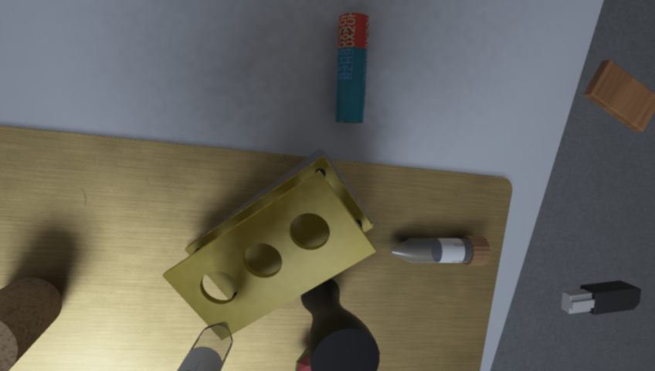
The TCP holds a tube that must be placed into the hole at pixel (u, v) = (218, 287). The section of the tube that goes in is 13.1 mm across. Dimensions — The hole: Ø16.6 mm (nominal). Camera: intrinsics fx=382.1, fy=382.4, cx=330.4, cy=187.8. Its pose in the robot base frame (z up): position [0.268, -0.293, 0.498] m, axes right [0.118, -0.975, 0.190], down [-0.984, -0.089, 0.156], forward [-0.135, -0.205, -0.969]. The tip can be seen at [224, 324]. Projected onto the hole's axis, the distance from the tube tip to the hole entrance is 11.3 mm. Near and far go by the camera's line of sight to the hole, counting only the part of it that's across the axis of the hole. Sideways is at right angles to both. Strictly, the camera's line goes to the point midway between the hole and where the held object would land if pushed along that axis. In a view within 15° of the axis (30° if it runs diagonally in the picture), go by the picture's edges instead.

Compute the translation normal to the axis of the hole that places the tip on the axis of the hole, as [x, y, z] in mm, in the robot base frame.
[9.4, 6.4, 0.5]
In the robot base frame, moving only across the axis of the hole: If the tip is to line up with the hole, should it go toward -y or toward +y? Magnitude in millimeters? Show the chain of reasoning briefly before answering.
Move to the right ≈ -9.3 mm, along [-0.37, -0.92, 0.13]
Move away from the viewer ≈ -6.6 mm, along [-0.91, 0.32, -0.26]
y: -9.3 × -0.92 + -6.6 × 0.32 = 6.4 mm
Answer: +y, 6.4 mm
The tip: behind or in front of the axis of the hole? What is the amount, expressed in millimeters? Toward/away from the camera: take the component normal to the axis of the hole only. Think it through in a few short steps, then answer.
Tip at [224, 324], hole at [218, 287]
Gap along the axis ≈ 11.3 mm
Pushed straight in, it lands at [232, 308]
Its miss has a component of 12.4 px away from the viewer
Scale that way ≈ 1.89 px/mm
Offset = 12.4 / 1.89 = 6.6 mm
Answer: Behind, 6.6 mm
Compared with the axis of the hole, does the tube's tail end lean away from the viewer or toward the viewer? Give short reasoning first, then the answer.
Tip at [224, 324]
20 mm back along its center line: [209, 353]
If it were straight, that would be at [207, 360]
The difference has a component of 7.3 px toward the viewer
At about 2.14 px/mm, that's 7.3 / 2.14 = 3.4 mm
Its tail end leans asin(3.4 / 20) = 10° that way, so its tip points away from the viewer
Answer: Toward
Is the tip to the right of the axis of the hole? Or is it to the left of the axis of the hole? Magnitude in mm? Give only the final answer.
Right, 9.3 mm
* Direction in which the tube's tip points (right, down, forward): [0.00, -0.16, 0.99]
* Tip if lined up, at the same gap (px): [209, 303]
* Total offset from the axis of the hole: 11.4 mm
